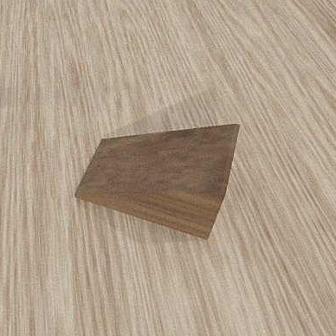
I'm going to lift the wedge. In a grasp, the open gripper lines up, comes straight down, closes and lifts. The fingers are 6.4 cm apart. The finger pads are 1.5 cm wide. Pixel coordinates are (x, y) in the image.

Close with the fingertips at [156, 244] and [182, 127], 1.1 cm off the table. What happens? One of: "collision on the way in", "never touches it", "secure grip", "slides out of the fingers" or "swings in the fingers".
secure grip
